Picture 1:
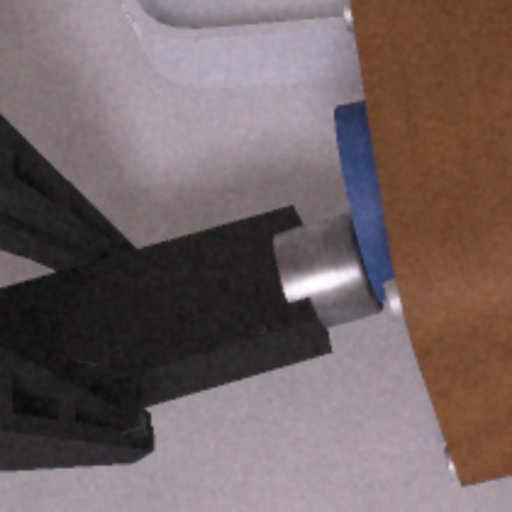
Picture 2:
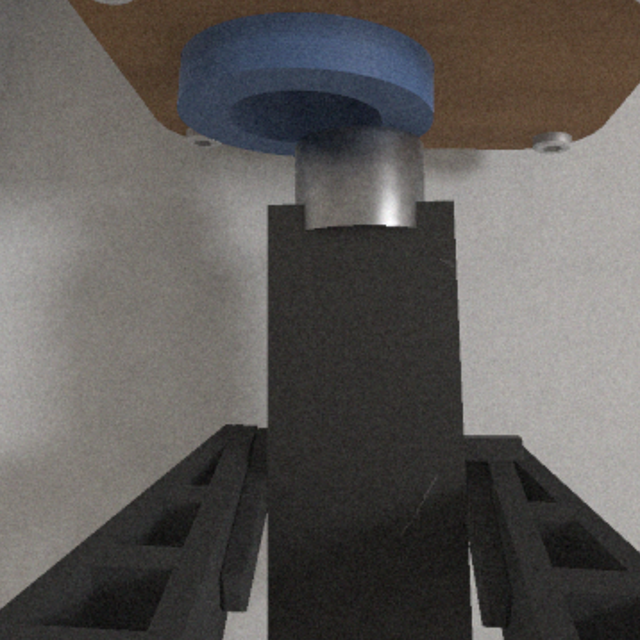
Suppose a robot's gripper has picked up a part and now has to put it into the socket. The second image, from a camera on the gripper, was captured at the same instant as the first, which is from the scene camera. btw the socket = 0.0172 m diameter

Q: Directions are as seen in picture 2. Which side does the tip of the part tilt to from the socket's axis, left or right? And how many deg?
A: left, 3°

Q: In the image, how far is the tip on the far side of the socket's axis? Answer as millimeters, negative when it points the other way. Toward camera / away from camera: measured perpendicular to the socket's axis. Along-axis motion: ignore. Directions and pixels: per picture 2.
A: 6

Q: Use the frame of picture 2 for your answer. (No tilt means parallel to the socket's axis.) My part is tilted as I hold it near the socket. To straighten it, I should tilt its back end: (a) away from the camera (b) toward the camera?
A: b

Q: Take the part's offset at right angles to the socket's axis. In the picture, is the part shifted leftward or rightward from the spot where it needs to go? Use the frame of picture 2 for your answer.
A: It's shifted rightward.

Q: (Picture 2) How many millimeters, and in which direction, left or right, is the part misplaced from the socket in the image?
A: 6 mm, right

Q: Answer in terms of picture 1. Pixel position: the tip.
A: [367, 262]

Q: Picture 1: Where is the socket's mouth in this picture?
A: [359, 204]

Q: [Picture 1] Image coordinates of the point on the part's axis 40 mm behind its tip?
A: [88, 342]

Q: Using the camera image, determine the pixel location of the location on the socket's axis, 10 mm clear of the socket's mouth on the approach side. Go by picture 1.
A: [288, 219]

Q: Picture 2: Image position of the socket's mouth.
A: [305, 119]

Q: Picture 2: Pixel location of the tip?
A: [358, 142]

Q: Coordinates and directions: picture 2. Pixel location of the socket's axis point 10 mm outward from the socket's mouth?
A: [301, 205]

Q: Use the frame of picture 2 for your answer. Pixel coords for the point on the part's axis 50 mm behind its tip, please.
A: [368, 594]

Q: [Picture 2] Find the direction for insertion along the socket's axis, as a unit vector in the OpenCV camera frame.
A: [0.04, -0.97, 0.23]

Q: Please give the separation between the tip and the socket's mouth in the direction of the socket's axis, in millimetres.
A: 1 mm

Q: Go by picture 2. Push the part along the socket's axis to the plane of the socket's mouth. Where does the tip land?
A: [358, 137]

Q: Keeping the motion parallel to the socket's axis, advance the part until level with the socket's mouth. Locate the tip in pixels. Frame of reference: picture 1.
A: [372, 261]

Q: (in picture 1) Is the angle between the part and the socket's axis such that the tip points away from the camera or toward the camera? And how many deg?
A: toward, 1°
